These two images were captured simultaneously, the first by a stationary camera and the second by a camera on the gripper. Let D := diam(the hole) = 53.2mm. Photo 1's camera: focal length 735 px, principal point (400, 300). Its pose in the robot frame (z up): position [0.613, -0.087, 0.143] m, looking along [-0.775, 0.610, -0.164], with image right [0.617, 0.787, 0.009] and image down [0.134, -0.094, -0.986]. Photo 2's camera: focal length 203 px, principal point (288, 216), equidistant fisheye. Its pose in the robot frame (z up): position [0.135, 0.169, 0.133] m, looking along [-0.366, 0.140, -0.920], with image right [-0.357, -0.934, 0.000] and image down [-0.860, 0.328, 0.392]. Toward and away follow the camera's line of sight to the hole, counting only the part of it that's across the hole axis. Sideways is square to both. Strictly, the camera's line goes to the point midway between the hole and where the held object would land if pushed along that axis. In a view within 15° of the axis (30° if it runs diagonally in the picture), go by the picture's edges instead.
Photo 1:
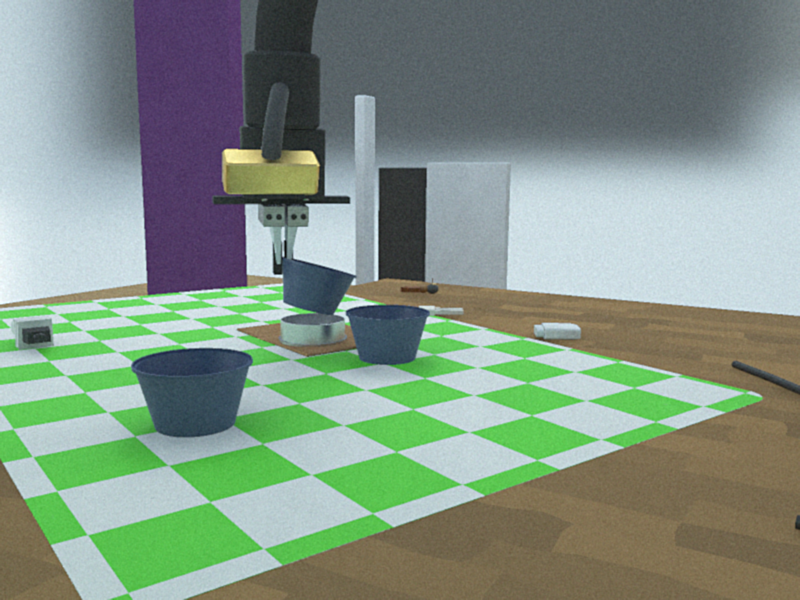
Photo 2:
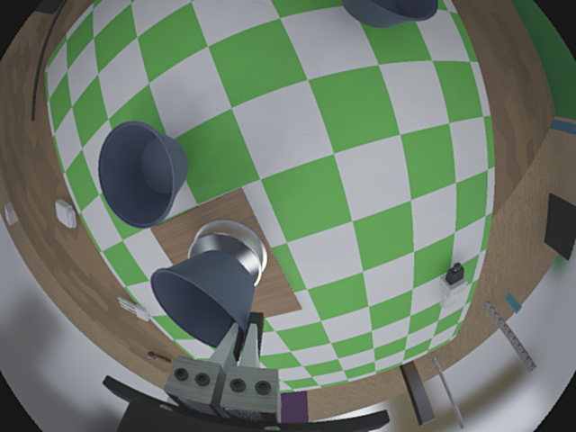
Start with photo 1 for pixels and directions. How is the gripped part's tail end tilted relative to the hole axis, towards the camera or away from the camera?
away
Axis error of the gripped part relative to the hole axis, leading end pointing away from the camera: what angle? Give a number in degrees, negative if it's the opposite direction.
-4
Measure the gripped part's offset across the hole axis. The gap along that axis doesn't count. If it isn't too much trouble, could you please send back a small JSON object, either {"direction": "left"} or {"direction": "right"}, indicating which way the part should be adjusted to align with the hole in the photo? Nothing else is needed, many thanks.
{"direction": "right"}
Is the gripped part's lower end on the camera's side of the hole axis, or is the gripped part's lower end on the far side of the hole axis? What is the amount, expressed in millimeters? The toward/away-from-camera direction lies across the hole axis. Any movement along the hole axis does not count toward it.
1.2 mm to the far side
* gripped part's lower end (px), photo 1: (308, 308)
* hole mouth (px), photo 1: (312, 318)
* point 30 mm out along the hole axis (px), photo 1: (312, 284)
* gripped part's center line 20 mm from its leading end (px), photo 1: (314, 286)
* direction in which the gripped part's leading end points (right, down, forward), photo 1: [-0.26, 0.96, 0.05]
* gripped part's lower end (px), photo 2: (224, 277)
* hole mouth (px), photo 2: (223, 267)
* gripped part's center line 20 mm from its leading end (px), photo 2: (209, 297)
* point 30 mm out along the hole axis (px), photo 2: (210, 296)
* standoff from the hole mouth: 9.1 mm
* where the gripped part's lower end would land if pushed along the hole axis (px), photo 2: (228, 269)
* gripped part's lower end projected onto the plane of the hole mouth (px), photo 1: (308, 318)
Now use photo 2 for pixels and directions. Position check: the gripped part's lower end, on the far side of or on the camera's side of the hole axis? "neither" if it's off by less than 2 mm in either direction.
neither
